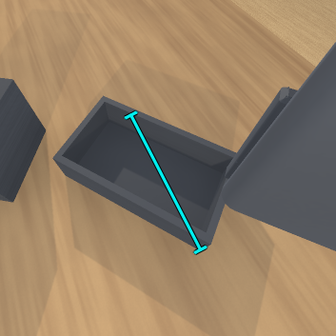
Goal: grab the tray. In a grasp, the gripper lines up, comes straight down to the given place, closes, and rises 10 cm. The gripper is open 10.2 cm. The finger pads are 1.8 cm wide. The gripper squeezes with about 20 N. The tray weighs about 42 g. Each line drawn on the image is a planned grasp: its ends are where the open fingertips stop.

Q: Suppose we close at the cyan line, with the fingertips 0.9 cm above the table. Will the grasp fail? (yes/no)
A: yes
